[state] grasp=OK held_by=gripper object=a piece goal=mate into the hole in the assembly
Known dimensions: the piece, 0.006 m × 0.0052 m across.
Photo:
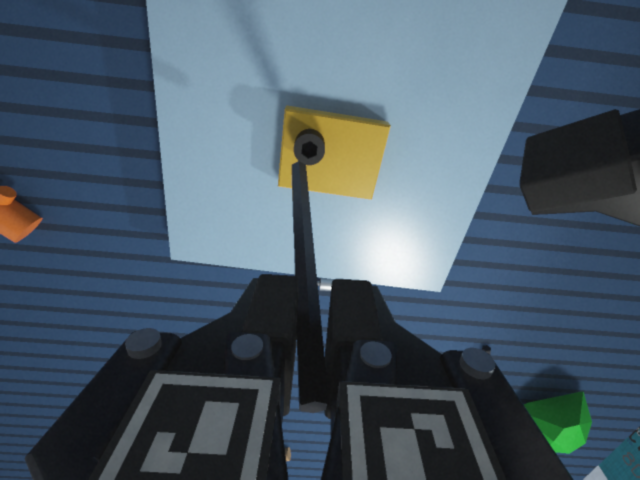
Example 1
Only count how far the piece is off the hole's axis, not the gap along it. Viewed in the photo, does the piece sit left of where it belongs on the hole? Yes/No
Yes
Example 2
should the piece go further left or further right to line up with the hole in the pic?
further right
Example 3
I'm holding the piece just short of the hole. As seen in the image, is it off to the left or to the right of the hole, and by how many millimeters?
To the left, 3.1 mm
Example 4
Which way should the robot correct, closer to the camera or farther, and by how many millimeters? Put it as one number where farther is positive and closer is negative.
-3.4 mm
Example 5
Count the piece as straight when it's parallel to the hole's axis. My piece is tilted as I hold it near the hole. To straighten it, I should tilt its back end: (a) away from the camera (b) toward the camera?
b
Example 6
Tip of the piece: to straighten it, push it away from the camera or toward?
Away
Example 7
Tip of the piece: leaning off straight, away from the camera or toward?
Toward
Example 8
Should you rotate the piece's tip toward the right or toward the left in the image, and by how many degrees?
Toward the right, 6.2°
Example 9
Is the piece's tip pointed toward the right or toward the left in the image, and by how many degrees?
Toward the left, 6.2°
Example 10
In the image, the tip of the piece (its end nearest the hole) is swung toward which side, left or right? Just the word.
left
